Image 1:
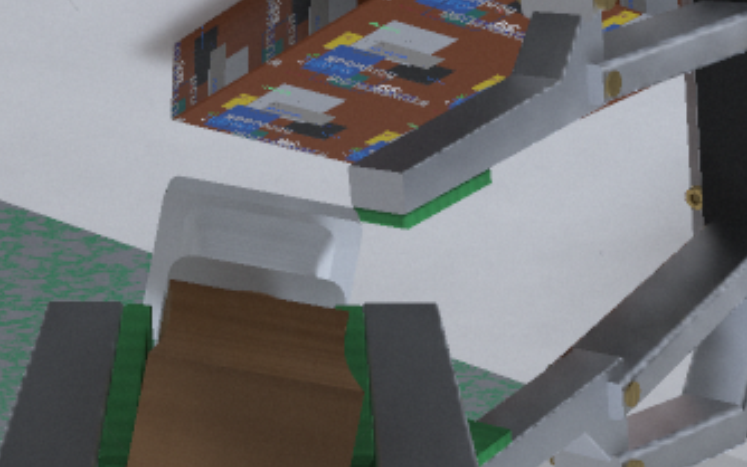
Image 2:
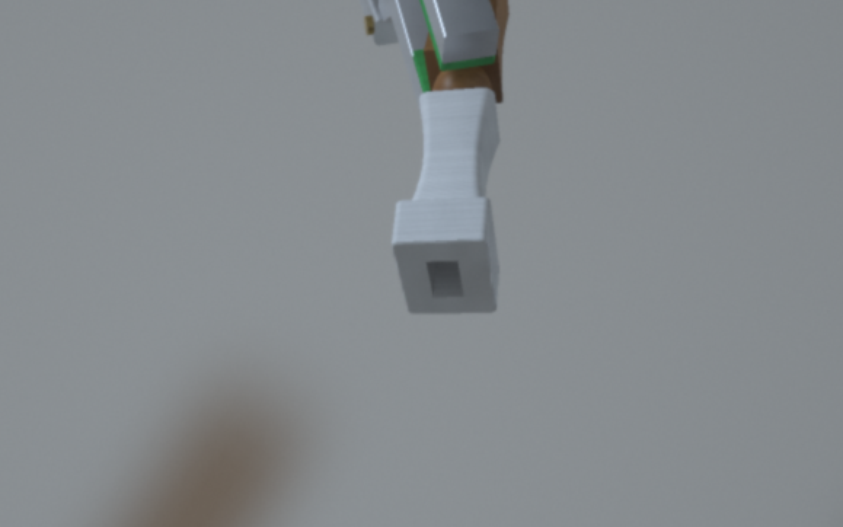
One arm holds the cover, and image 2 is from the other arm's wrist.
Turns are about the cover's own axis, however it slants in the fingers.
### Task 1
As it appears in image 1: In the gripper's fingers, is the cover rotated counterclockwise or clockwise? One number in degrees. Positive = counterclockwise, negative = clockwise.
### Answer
-10

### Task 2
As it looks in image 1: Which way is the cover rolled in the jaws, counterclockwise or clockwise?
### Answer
clockwise

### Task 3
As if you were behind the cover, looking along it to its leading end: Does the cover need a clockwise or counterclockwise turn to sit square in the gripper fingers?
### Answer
counterclockwise
